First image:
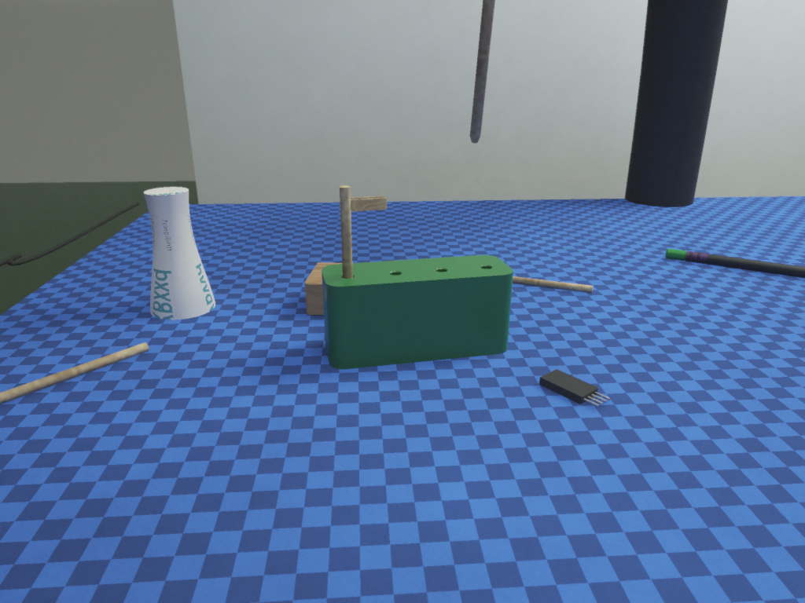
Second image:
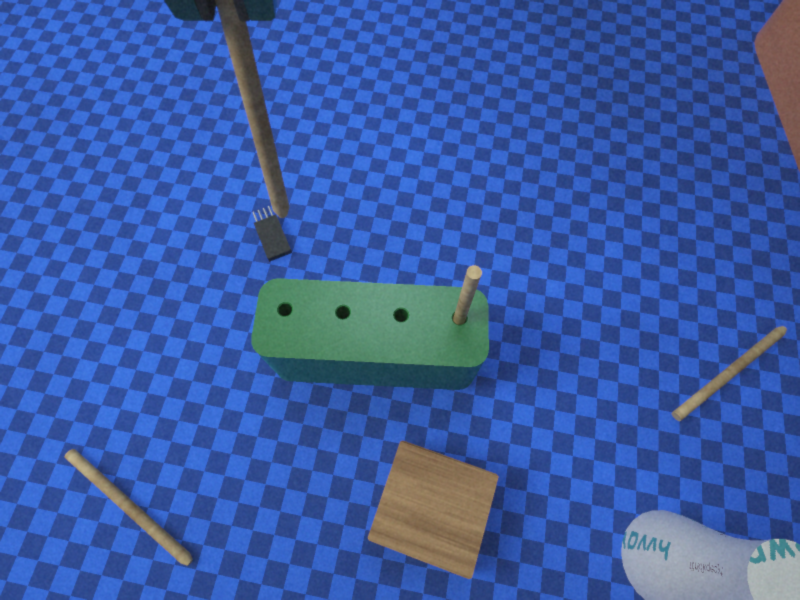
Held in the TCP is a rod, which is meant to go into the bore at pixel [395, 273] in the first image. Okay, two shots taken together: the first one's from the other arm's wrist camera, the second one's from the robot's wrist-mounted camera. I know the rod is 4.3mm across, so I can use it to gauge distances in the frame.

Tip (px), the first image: (474, 142)
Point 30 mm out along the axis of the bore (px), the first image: (395, 205)
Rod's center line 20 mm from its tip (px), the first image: (479, 90)
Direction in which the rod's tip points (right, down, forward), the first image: [-0.03, 0.84, 0.54]
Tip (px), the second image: (282, 214)
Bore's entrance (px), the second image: (401, 314)
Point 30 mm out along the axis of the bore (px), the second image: (401, 280)
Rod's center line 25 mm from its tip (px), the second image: (263, 136)
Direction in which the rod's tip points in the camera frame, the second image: [-0.02, 0.54, 0.84]
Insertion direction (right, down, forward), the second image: [0.00, 0.37, 0.93]
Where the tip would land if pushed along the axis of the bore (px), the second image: (315, 295)
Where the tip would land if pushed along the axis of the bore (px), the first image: (468, 272)

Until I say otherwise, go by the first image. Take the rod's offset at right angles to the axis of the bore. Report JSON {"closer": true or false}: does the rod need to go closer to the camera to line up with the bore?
{"closer": true}

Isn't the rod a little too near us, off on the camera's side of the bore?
No

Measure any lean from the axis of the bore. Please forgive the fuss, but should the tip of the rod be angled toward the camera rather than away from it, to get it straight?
Yes

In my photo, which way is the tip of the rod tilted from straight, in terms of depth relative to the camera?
Away from the camera

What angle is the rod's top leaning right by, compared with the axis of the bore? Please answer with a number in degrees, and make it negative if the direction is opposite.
2.4

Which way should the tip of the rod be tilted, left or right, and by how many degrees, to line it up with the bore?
Right, 2.4 degrees

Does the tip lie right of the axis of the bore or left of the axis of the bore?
Right

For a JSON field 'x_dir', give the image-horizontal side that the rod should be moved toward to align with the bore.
left

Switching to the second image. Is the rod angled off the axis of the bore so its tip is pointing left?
Yes

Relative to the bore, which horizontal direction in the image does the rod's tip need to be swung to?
Right
